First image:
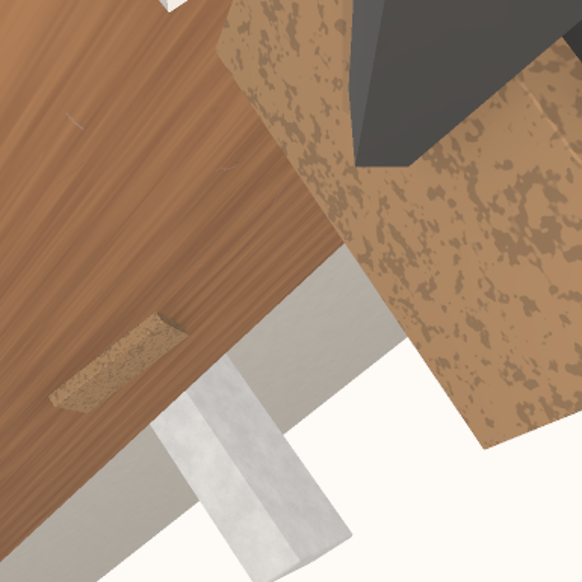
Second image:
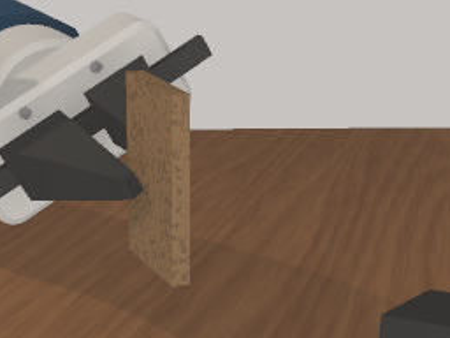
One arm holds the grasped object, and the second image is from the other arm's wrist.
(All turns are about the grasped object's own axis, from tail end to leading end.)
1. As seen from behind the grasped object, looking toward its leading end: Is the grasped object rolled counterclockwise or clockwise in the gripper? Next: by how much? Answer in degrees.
counterclockwise, 29.2°
